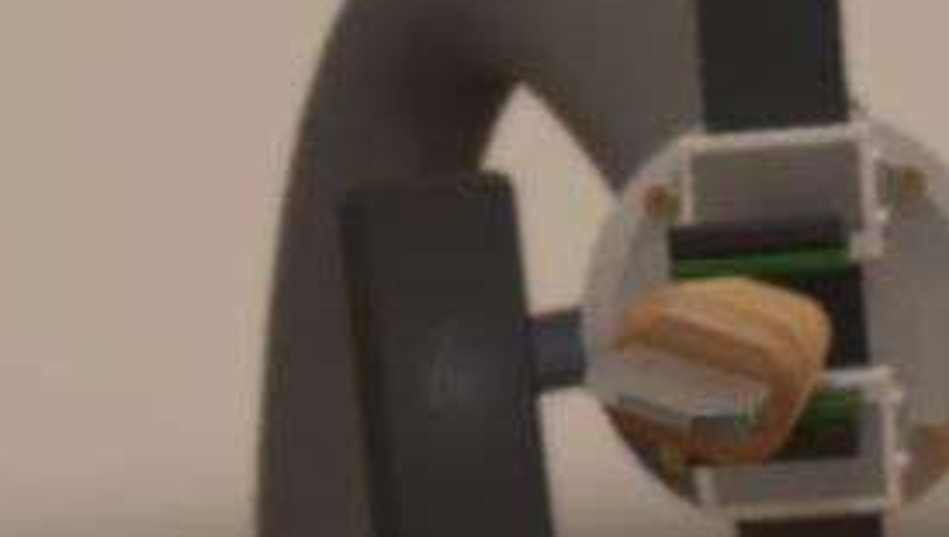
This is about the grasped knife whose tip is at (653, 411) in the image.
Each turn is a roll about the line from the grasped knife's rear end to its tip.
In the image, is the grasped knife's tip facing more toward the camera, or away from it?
toward
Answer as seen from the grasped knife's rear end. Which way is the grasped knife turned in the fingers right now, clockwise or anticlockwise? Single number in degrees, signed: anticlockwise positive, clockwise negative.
+21.9
